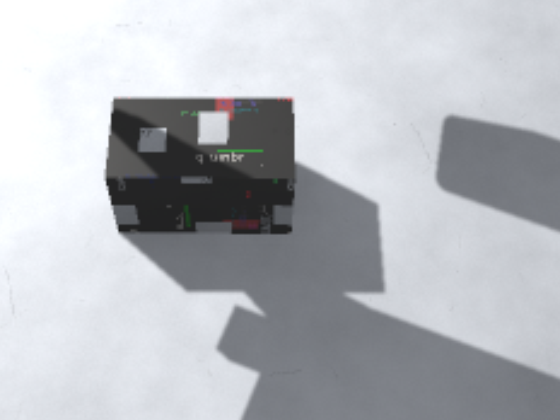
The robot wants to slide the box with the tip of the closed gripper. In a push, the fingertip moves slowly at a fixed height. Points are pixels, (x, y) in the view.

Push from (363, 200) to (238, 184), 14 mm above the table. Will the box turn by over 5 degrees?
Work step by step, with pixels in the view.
In the view, it goes mostly left.
The center of mass is at (204, 166). Projected to the push's height, it's at (205, 179).
The push's line passes through the center of mass.
Pushing left, through the center of mass, slides it with almost no turn.
Answer: No.
